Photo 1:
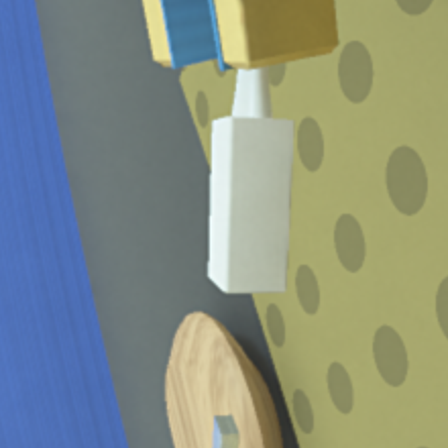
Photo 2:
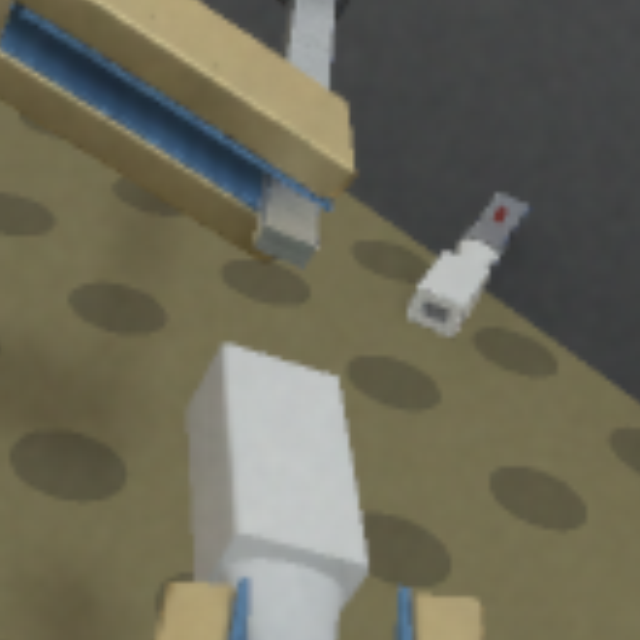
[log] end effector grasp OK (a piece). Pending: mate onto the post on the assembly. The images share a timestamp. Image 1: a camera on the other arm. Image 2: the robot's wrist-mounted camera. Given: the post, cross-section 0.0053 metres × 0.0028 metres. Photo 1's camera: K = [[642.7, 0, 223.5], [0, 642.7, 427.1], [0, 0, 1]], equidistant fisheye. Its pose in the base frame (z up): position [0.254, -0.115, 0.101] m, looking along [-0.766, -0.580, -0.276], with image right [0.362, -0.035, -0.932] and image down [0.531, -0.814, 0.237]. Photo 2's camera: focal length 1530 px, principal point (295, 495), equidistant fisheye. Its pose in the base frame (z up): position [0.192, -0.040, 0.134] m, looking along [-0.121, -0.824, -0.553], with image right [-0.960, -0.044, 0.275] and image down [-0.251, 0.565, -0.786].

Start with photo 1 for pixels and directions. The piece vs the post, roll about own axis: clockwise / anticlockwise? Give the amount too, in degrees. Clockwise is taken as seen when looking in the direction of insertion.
1° anticlockwise
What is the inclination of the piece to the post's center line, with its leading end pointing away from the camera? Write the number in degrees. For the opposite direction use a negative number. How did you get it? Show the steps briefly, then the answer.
If it were straight, the piece would be seen about 71° from end-on
It's seen about 79° from end-on
Its rear end leans 79 - 71 = 8° further from the camera, so its leading end points nearer to the camera
Final answer: -8
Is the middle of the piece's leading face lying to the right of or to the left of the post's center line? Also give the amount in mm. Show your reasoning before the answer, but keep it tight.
Leading end at (246, 285), post at (226, 424)
Gap along the axis ≈ 21.4 mm
Pushed straight on, it lands at (235, 424)
Its miss has a component of 8.3 px to the right
Scale that way ≈ 6.86 px/mm
Offset = 8.3 / 6.86 = 1.2 mm
Final answer: 1.2 mm right
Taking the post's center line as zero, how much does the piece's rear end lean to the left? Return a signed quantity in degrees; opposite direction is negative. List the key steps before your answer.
Leading end at (246, 285)
20 mm back along its center line: (251, 132)
If it were straight, that would be at (257, 133)
The difference has a component of 6.3 px to the left
At about 8.15 px/mm, that's 6.3 / 8.15 = 0.8 mm
Its rear end leans asin(0.8 / 20) = 2° that way, so its leading end points to the right
Final answer: +2
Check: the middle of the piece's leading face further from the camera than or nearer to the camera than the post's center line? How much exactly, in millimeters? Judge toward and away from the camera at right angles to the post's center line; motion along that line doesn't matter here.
0.2 mm further
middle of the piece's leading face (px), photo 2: (262, 393)
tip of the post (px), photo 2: (284, 247)
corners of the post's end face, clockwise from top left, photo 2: (265, 224), (316, 247), (304, 269), (252, 247)
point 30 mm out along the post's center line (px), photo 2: (262, 448)
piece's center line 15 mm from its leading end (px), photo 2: (275, 521)
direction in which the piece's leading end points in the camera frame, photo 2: [-0.08, -0.70, 0.71]
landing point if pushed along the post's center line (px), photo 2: (278, 256)
